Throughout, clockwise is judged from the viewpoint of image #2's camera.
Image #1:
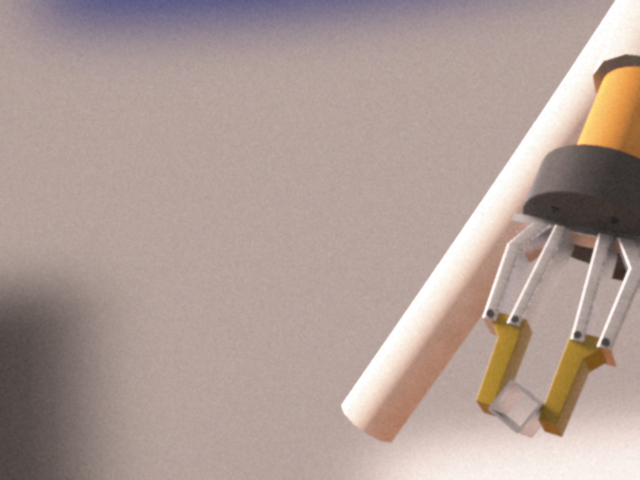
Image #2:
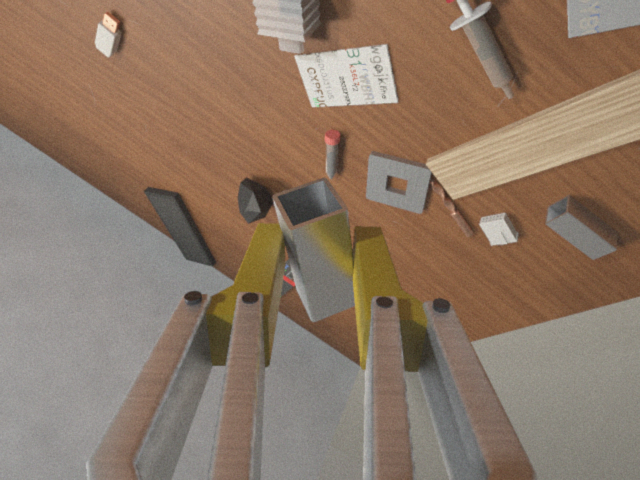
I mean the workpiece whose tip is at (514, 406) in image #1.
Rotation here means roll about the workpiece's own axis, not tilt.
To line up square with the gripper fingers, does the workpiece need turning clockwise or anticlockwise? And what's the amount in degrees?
22° clockwise
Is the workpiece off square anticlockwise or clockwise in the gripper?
Anticlockwise
